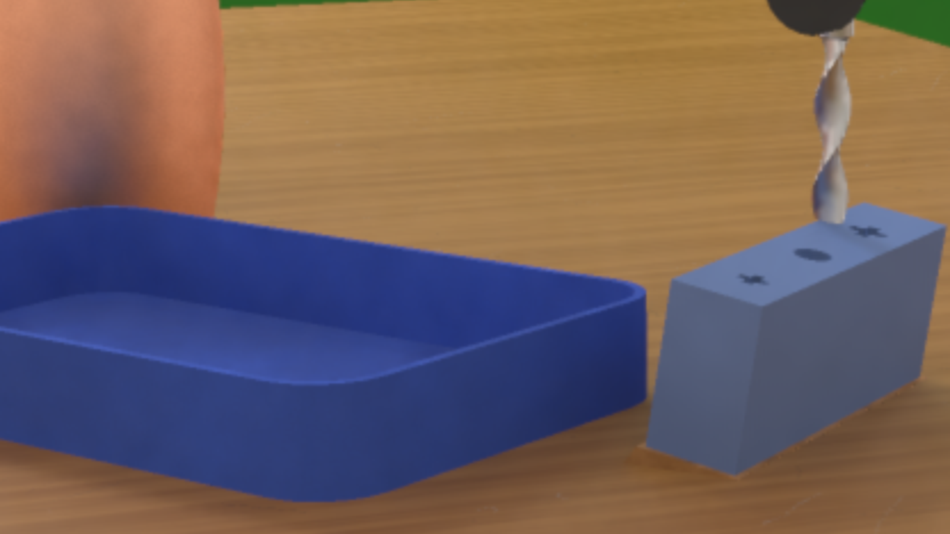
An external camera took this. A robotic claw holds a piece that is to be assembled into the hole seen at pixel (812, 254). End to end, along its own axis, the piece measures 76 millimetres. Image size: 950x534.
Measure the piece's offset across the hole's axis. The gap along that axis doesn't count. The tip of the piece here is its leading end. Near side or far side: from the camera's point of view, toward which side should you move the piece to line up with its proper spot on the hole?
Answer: Near side
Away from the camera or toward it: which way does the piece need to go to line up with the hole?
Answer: toward
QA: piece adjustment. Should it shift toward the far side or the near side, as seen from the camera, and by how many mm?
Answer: Near side, 28.8 mm
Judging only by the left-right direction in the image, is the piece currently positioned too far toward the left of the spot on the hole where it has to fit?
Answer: No
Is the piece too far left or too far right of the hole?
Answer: right
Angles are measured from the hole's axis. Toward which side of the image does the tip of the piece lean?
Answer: Right
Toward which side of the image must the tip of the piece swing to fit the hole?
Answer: Left
